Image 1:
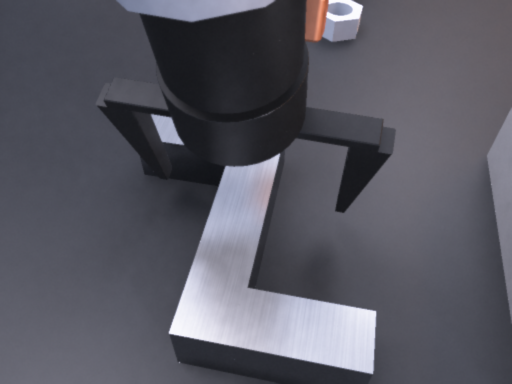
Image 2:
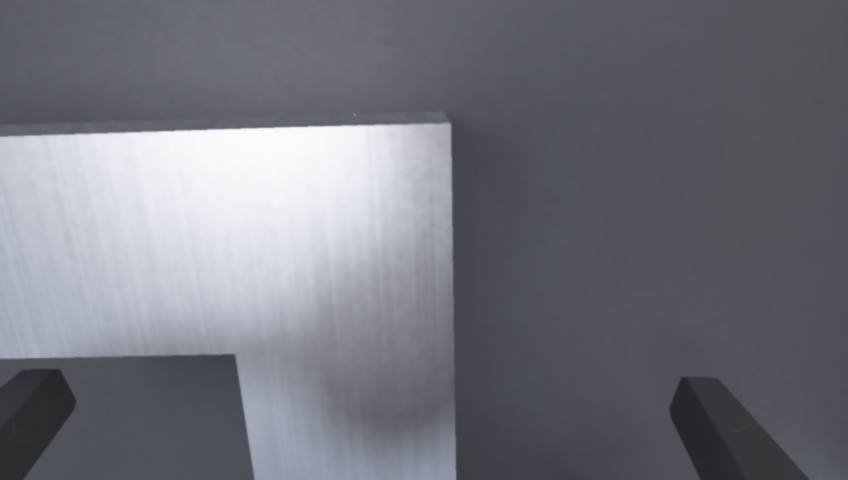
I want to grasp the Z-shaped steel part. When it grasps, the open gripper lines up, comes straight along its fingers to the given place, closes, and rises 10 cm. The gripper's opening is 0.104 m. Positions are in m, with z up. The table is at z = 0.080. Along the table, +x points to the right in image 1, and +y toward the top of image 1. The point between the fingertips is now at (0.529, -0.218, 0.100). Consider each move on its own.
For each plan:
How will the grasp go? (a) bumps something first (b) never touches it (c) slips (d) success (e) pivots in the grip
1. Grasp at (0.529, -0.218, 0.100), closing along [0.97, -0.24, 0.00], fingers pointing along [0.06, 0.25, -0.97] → e
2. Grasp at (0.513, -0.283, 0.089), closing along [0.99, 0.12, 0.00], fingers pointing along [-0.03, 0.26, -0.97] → e
